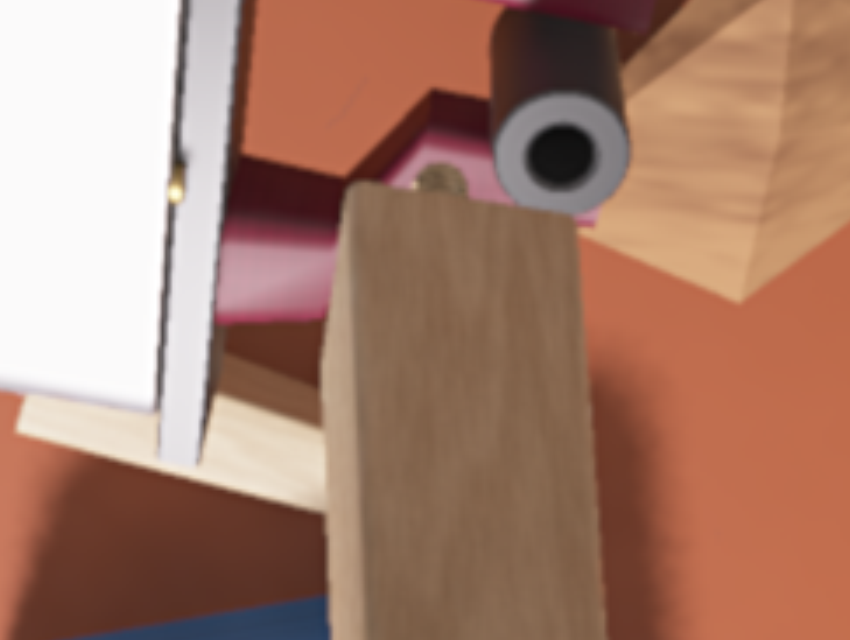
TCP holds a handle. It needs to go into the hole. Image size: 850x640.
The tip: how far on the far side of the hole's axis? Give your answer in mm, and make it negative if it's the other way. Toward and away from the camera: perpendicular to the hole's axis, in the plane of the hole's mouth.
-4.1
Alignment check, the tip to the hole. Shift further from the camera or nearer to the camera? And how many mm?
Further, 4.1 mm
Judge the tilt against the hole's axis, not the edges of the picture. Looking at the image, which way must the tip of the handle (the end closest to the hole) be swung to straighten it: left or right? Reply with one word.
right
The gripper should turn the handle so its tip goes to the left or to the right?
So the tip goes to the right.
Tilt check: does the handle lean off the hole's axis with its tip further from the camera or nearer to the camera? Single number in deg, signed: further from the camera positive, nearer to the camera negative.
2.7
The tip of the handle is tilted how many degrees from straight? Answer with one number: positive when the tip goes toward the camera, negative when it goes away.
-2.7°
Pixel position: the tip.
(440, 186)
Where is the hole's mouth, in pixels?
(562, 157)
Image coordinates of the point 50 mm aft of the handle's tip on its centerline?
(455, 473)
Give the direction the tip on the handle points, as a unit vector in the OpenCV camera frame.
[-0.04, -0.71, 0.70]
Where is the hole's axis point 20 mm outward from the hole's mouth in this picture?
(570, 258)
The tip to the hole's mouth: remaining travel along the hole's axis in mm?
11.9 mm
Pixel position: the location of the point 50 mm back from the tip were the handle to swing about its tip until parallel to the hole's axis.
(439, 495)
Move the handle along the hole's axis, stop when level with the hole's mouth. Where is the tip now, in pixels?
(440, 128)
